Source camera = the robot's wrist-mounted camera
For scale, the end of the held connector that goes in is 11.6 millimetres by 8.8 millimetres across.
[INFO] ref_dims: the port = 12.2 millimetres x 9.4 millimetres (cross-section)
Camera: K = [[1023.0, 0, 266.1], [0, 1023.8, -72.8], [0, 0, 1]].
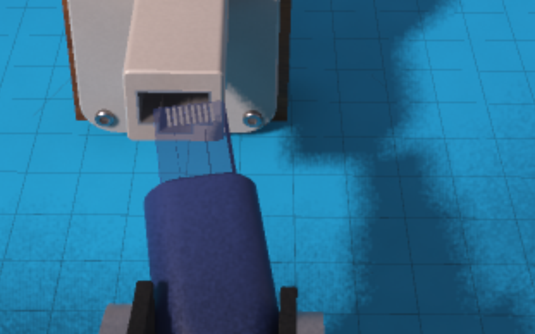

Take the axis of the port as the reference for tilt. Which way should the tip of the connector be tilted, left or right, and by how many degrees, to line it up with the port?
Right, 10 degrees
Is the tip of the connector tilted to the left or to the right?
The tip is tilted to the left.
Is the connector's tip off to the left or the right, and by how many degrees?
The left, 10°
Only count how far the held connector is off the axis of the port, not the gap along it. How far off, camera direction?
6.3 mm too close to the camera.
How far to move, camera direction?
6.3 mm away from the camera.
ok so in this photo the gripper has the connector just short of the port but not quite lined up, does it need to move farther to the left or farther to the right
farther to the left
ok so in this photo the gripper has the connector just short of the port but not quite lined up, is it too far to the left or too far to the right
too far to the right
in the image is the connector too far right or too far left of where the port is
too far right
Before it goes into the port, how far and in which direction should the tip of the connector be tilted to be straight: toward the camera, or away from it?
10° away from the camera
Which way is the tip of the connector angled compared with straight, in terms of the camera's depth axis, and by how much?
Toward the camera, 10°
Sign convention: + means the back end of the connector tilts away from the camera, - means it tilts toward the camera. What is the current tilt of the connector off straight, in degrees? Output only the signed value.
+10
